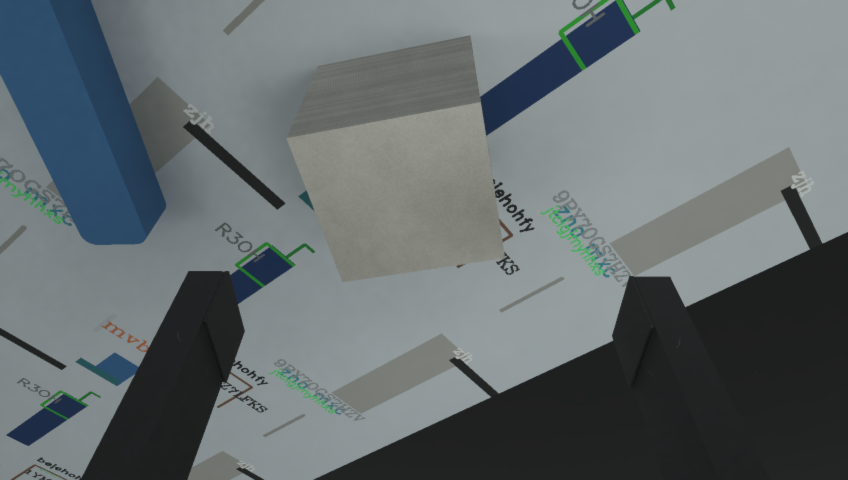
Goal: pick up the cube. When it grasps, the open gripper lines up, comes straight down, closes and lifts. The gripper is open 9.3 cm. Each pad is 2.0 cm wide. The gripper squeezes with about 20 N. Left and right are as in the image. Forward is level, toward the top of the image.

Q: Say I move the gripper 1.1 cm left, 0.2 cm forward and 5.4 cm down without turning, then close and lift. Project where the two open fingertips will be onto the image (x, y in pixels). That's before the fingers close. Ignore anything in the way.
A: [247, 179] and [542, 182]

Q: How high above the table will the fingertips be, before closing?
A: 4.9 cm

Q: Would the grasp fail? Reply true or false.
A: false
